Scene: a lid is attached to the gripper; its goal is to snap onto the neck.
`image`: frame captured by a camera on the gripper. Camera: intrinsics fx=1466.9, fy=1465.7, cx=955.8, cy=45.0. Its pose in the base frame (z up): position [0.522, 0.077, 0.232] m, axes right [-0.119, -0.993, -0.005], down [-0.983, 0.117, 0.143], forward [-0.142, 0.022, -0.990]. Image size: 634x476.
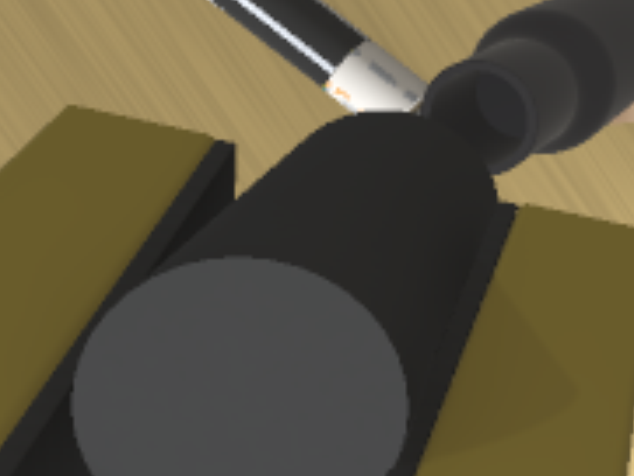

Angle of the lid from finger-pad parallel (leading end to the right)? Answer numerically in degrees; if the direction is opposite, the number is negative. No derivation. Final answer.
-2
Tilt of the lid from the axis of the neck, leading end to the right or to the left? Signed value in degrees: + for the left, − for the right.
9
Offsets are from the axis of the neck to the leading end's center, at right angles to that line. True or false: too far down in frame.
True
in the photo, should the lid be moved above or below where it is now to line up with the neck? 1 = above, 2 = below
1
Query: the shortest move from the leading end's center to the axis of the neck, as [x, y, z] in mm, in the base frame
[2.1, 1.5, 0.0]
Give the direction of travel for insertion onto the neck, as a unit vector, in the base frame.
[0.00, 0.00, -1.00]
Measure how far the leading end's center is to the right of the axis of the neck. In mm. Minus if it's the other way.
1.8
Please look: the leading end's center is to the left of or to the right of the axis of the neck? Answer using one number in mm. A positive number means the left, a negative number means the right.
-1.8
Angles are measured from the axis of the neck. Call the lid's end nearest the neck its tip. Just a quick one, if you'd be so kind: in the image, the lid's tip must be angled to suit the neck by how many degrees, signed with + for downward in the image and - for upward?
+2°
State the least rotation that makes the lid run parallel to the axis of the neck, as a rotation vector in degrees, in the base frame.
[-9, 3, 0]
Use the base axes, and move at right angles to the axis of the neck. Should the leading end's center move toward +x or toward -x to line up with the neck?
+x
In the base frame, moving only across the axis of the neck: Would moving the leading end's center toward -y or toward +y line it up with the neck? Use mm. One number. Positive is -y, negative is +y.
-1.5
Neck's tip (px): (478, 119)
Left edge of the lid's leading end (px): (272, 220)
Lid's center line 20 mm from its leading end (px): (309, 319)
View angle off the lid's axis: 20°
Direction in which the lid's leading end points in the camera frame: [-0.16, -0.18, 0.97]
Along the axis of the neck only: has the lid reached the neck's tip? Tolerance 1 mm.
No
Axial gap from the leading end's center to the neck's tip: 24.8 mm
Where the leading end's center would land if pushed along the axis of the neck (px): (500, 140)
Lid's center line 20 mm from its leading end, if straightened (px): (248, 308)
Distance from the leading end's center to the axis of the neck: 2.6 mm
